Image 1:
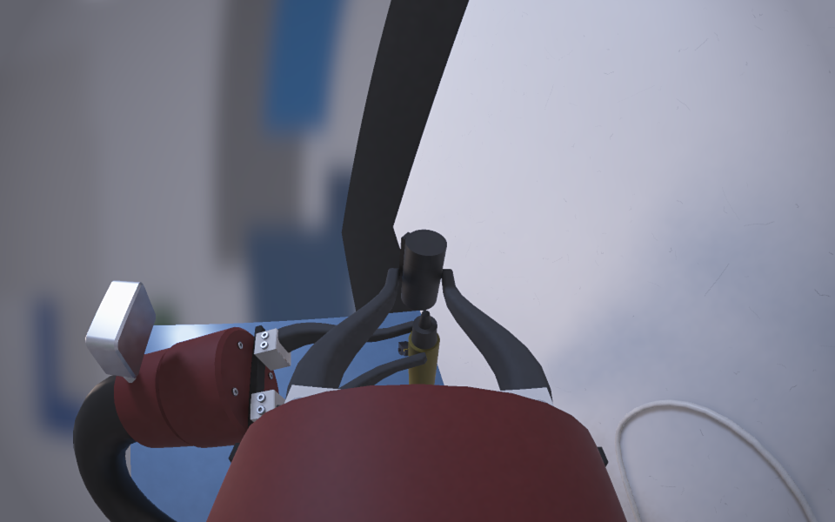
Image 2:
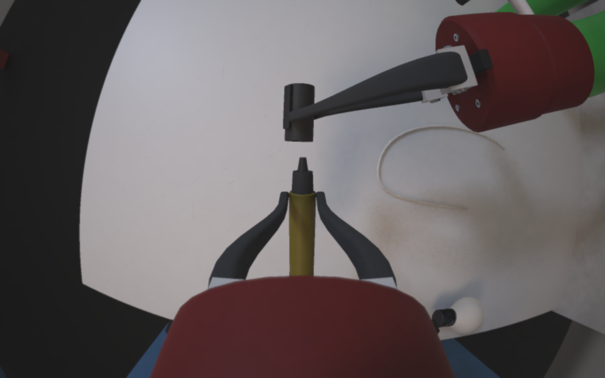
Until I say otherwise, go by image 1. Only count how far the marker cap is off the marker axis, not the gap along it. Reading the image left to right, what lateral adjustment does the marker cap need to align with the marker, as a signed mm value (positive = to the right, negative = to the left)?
+4 mm
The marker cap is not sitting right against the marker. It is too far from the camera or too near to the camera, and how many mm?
Too far from the camera, by 2 mm.
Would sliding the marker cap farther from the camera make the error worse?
Yes
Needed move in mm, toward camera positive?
2 mm
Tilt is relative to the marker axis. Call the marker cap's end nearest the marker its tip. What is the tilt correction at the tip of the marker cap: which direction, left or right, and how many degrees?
Right, 4.0°
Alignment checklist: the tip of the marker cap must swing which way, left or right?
right
